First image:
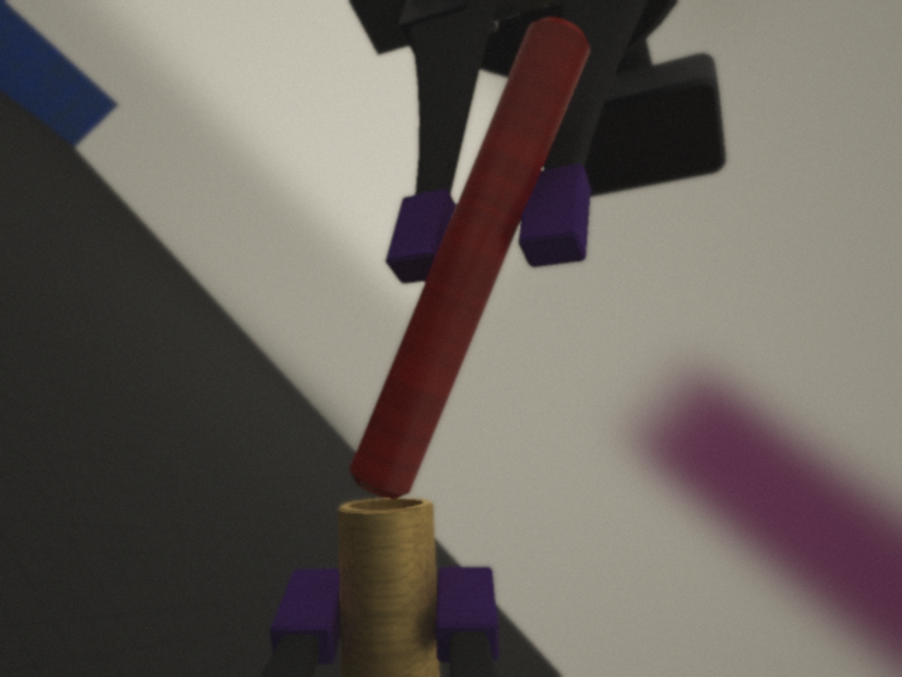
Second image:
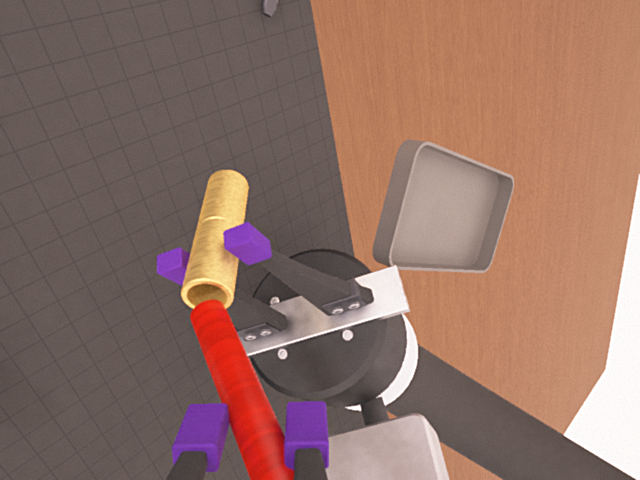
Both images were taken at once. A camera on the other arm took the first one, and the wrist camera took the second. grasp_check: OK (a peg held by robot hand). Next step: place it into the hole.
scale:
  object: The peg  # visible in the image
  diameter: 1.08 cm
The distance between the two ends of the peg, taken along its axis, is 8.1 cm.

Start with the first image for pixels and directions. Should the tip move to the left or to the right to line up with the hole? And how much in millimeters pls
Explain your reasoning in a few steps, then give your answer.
Tip at (376, 488), hole at (386, 503)
Gap along the axis ≈ 2.8 mm
Pushed straight in, it lands at (376, 506)
Its miss has a component of 9.3 px to the left
Scale that way ≈ 6.09 px/mm
Offset = 9.3 / 6.09 = 1.5 mm
Final answer: 1.5 mm right
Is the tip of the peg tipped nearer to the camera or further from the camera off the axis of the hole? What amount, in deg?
10 degrees further
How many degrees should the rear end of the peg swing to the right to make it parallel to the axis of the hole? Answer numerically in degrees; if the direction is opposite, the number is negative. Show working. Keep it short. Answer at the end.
Tip at (376, 488)
50 mm back along its center line: (491, 205)
If it were straight, that would be at (369, 192)
The difference has a component of 117.9 px to the right
At about 5.94 px/mm, that's 117.9 / 5.94 = 19.8 mm
Its rear end leans asin(19.8 / 50) = 23° that way, so its tip points to the left
Final answer: -23
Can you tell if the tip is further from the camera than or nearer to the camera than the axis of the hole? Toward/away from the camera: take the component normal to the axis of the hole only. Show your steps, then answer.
The first image: tip at (376, 488), hole at (386, 503)
The second image: tip at (206, 309), hole at (207, 297)
Let g be the gap along the axis, d the offset away from the first image's camera, and s the offset to the right in the first image
s ≈ -1.5 mm
In the first image it looks 2.5 mm out along the axis: 0.99 g + 0.13 d = 2.5
In the second image it looks 0.5 mm across the axis (right is positive): -0.72 d + 0.7 s = 0.5
Solving: g = 2.8 mm, d = -2.2 mm
Final answer: Nearer
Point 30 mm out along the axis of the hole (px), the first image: (381, 325)
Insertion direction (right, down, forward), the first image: [0.04, 0.99, -0.11]
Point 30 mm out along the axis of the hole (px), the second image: (190, 385)
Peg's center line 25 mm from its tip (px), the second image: (232, 370)
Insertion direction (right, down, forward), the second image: [-0.03, -0.68, 0.73]
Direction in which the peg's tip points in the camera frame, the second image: [-0.45, -0.56, 0.70]
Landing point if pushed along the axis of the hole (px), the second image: (207, 302)
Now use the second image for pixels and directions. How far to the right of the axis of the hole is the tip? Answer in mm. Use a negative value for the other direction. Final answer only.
0.5
